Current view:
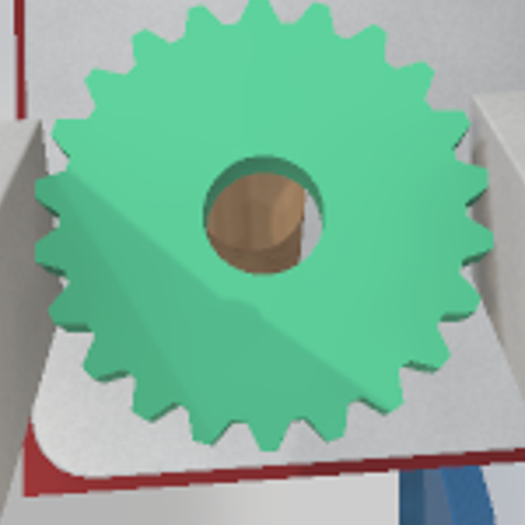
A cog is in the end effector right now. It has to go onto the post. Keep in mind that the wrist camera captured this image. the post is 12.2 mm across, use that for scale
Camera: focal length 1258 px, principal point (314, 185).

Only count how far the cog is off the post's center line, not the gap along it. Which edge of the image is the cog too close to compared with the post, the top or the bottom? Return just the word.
bottom
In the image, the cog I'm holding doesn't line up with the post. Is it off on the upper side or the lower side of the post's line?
lower
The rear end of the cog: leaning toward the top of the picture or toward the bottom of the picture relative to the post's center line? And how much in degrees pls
0°
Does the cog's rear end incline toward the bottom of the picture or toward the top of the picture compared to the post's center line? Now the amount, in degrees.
0°
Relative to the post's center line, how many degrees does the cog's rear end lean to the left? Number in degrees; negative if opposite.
0
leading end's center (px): (264, 229)
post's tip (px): (251, 196)
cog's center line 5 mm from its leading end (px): (264, 220)
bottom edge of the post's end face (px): (250, 250)
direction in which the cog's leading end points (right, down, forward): [-0.03, 0.22, 0.98]
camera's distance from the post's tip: 14.1 cm
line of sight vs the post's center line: 12°
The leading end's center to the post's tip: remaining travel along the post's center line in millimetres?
Can't tell exactly when looking along the axis: probably 0 to 10 mm. A look from the side would settle it.
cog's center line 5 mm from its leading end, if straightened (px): (264, 220)
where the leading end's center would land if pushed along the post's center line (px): (264, 234)
